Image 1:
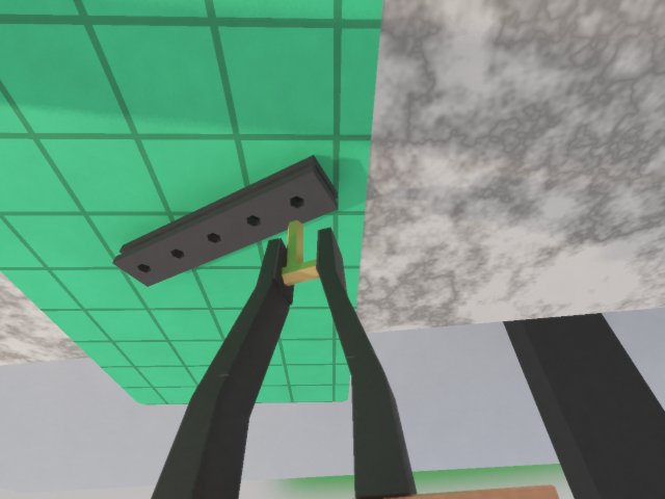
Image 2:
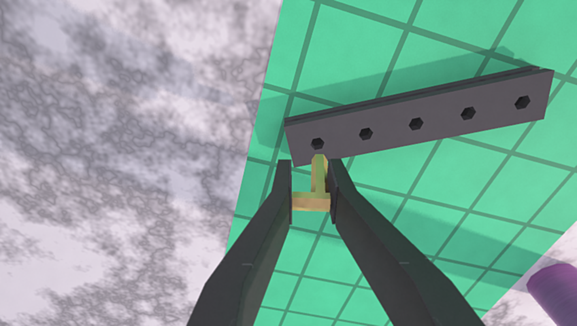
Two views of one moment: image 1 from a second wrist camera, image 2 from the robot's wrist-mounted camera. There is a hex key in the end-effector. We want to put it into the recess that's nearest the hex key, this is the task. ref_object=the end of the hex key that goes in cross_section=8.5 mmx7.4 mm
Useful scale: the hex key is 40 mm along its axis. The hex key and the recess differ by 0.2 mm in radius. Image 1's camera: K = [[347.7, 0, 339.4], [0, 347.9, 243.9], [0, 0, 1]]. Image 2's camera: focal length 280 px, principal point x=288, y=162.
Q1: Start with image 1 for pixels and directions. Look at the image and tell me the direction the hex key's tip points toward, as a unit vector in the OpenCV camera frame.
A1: [-0.08, -0.63, 0.77]
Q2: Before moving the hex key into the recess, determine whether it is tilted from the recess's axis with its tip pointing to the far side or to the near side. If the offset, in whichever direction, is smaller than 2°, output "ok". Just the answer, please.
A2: Far side
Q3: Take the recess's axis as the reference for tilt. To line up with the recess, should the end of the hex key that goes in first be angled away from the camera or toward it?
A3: toward
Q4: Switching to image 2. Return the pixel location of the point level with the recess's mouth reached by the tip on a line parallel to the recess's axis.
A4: x=316, y=144
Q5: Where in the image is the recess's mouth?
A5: x=317, y=143
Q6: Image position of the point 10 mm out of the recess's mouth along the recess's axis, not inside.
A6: x=318, y=150
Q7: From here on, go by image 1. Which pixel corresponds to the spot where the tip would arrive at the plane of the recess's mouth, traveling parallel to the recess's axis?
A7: x=298, y=201
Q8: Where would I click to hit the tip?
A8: x=295, y=226
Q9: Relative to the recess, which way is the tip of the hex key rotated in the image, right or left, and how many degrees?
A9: Left, 2 degrees
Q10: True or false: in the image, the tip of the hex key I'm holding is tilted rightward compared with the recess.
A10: False
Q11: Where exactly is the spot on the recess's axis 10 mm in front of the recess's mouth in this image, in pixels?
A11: x=295, y=213
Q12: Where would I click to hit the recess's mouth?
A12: x=297, y=202
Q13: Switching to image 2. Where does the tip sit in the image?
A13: x=319, y=159
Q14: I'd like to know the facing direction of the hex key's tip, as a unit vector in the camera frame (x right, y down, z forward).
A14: [0.08, -0.55, 0.83]
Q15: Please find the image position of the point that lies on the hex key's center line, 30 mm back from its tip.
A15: x=319, y=194
